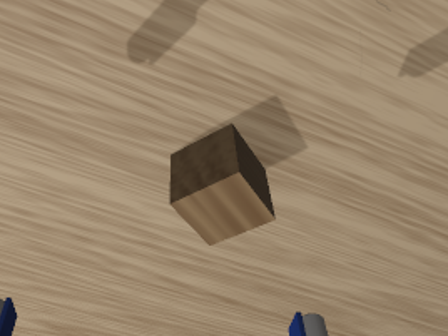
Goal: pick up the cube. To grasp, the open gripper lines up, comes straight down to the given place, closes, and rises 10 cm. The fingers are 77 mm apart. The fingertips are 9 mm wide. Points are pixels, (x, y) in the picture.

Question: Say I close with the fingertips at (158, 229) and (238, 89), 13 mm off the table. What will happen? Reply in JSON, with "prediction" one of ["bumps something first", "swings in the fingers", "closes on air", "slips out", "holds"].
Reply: {"prediction": "slips out"}
